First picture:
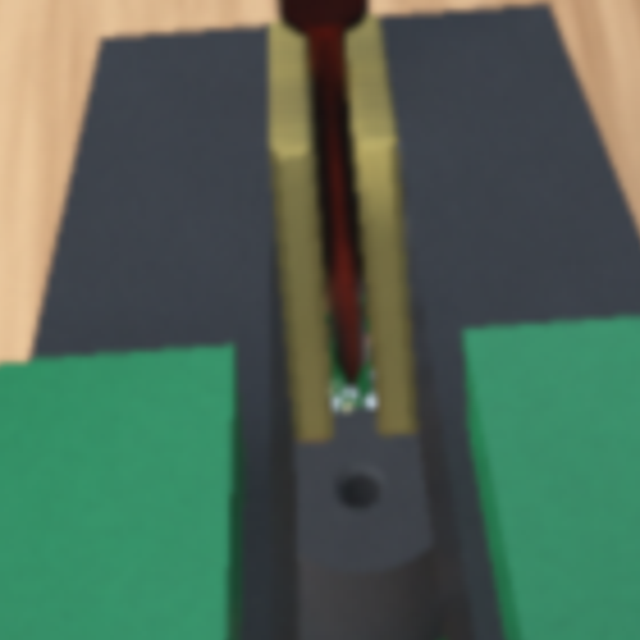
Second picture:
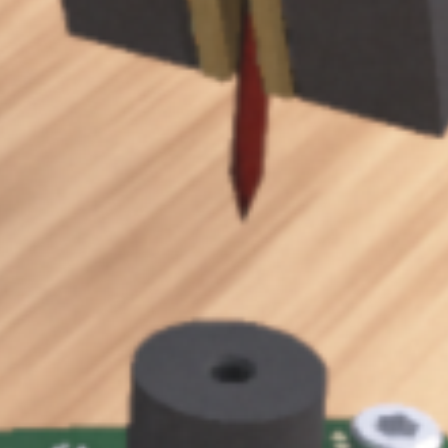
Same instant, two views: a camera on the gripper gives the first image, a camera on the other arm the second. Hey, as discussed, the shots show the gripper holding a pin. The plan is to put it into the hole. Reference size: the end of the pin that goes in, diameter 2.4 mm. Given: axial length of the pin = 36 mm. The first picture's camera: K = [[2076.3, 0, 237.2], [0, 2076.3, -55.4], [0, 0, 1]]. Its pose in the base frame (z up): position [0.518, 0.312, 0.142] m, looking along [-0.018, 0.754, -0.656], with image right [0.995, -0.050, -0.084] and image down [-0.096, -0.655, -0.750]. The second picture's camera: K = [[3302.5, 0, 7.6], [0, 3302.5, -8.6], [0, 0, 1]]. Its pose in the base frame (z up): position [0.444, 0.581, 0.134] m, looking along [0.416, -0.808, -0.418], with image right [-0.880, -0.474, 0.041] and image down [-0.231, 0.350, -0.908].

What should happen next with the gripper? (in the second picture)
It's lined up and straight, so slide it straight in.
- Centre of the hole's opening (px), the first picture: (360, 487)
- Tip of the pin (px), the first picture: (352, 388)
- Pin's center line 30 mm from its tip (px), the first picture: (328, 72)
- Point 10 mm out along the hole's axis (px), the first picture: (353, 402)
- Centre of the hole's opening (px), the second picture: (230, 369)
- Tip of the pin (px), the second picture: (242, 221)
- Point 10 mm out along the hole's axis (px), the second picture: (240, 242)
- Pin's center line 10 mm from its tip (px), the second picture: (253, 89)
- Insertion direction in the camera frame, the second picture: [-0.04, 0.91, 0.42]
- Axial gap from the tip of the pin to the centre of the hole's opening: 11.6 mm
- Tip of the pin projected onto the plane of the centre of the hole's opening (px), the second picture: (230, 368)
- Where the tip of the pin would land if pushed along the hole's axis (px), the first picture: (360, 488)
